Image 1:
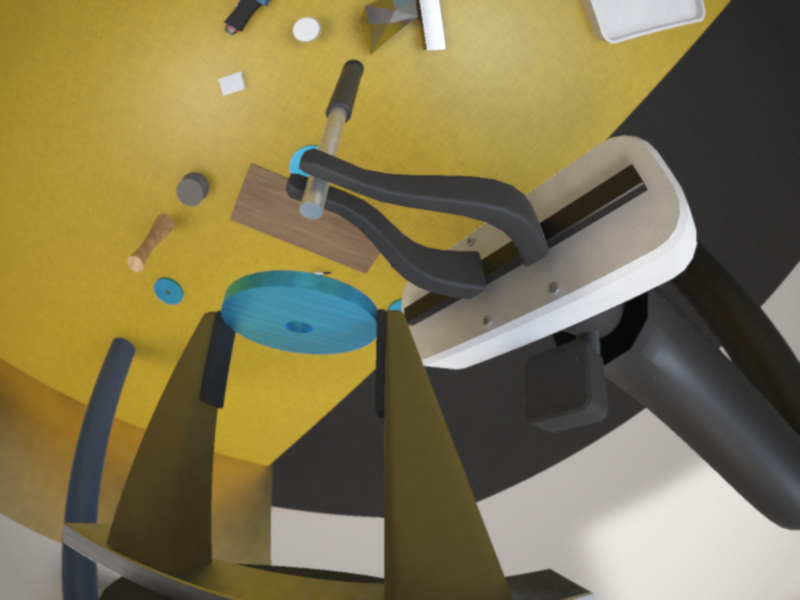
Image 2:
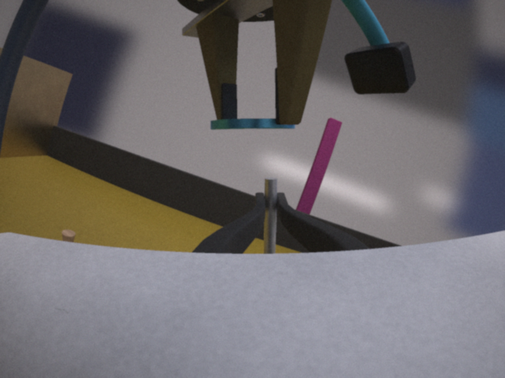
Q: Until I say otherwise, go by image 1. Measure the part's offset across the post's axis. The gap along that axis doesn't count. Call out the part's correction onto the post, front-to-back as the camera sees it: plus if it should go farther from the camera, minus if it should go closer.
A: -10 mm
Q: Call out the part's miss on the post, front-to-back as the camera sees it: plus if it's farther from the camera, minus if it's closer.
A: +10 mm
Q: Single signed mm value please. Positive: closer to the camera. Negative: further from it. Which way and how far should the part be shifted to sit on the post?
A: 10
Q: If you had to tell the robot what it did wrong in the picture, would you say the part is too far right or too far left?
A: I'd say it's too far right.
